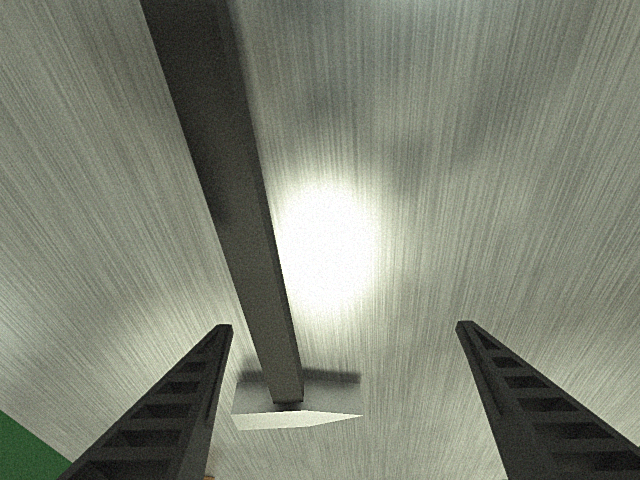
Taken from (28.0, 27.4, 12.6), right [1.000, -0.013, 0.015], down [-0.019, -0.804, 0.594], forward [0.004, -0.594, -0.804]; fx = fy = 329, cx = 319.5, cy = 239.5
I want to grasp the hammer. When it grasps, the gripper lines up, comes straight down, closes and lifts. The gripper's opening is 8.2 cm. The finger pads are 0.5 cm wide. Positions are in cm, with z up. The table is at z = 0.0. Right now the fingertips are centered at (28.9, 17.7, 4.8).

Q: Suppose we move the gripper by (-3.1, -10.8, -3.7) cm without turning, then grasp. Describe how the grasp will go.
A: It's held firmly, and lifts cleanly.

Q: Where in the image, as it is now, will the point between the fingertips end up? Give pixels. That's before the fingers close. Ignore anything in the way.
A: (288, 389)
